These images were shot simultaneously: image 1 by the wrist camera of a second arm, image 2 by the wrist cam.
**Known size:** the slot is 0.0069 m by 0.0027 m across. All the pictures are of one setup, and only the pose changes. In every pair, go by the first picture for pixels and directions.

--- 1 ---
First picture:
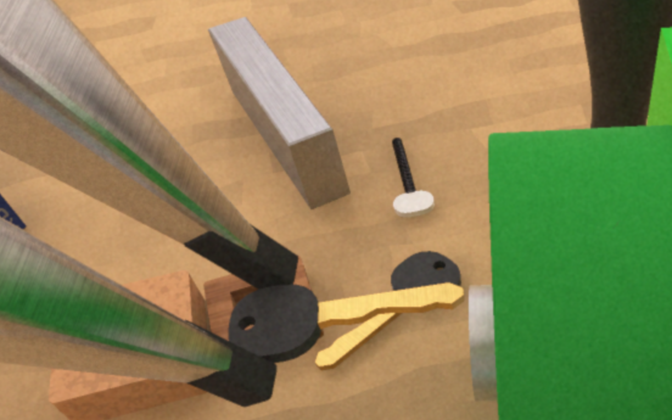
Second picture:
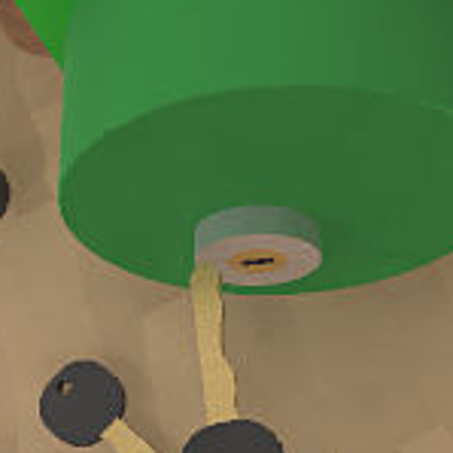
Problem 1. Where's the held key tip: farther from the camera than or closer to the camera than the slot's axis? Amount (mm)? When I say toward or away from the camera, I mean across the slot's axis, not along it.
1.7 mm farther

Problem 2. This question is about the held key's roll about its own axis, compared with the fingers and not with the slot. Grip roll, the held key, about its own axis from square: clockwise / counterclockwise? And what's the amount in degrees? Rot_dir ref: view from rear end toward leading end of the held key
8° counterclockwise

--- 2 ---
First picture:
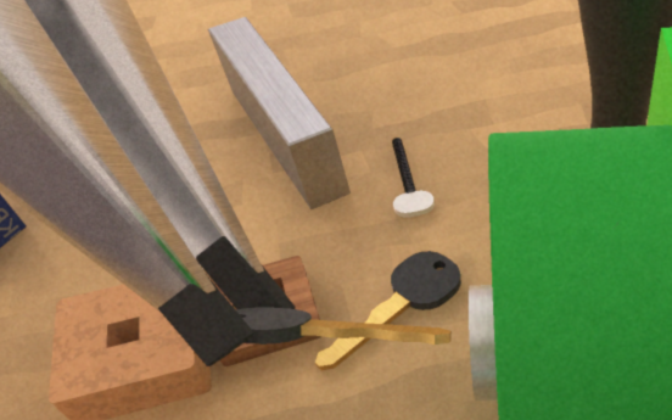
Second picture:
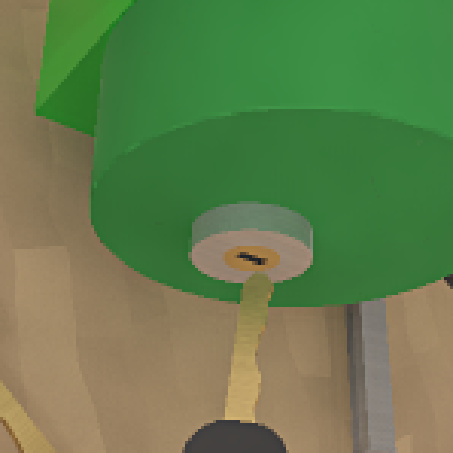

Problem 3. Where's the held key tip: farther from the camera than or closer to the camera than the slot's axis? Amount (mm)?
2.6 mm closer

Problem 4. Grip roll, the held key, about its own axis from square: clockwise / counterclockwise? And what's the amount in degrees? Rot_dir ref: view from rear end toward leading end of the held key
2° clockwise

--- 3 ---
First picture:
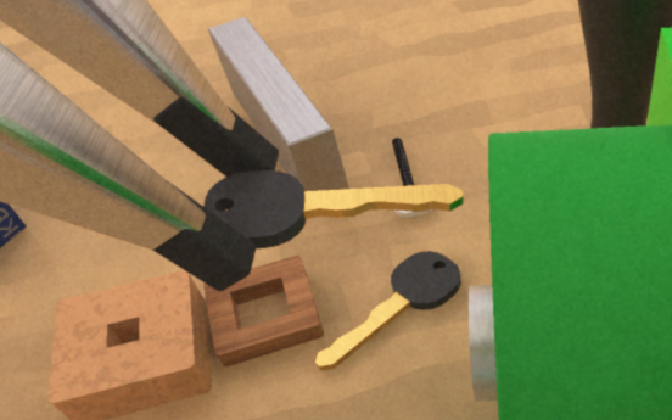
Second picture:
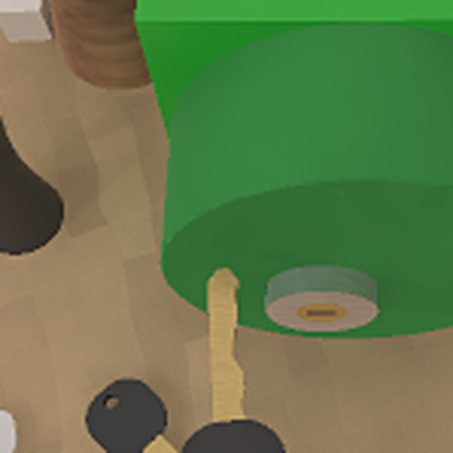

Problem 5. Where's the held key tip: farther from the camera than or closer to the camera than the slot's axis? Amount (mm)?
4.4 mm closer

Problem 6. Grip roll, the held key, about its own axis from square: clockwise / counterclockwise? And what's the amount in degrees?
0°

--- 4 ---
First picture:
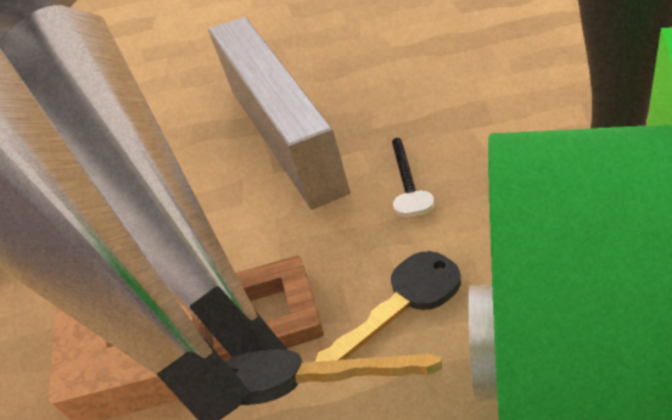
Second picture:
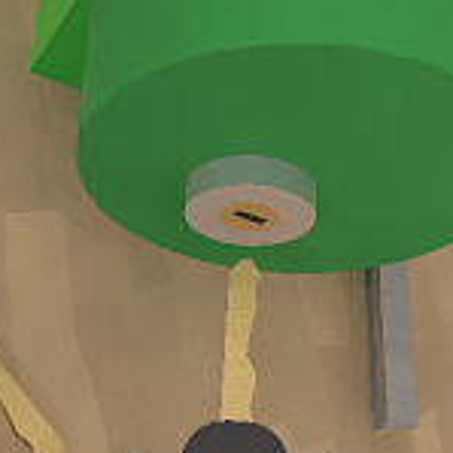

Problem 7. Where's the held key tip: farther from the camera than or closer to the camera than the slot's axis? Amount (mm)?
2.4 mm farther

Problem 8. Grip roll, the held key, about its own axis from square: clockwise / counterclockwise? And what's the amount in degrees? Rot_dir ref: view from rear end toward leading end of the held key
10° clockwise

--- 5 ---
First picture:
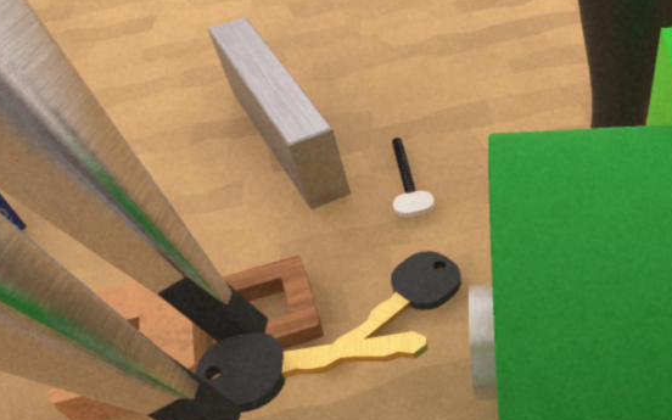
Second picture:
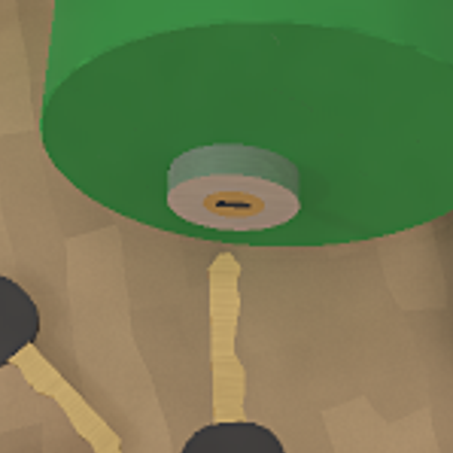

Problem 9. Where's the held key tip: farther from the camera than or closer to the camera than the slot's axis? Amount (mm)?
1.3 mm farther

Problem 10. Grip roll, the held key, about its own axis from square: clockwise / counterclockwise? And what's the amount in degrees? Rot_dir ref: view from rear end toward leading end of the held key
8° clockwise
